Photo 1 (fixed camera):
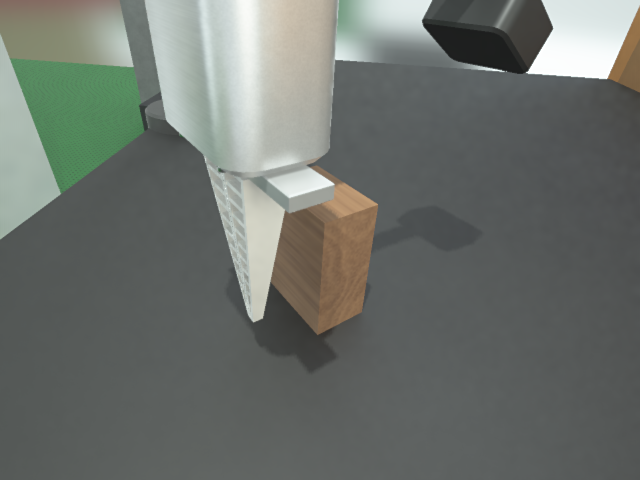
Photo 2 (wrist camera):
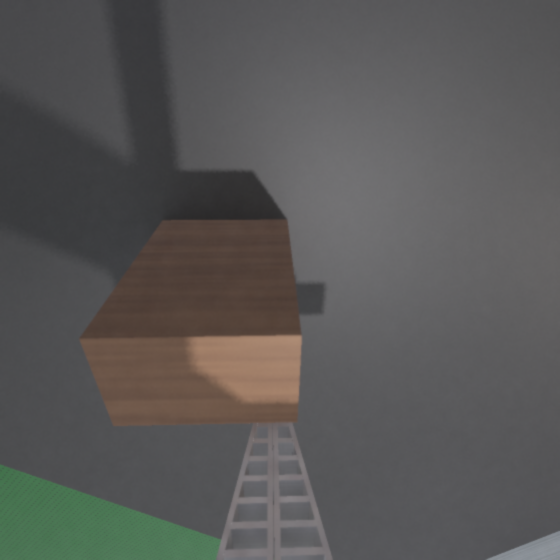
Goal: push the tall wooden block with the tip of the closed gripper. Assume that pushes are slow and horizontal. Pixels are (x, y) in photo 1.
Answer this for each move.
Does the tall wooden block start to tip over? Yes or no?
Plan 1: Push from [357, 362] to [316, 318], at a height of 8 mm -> No
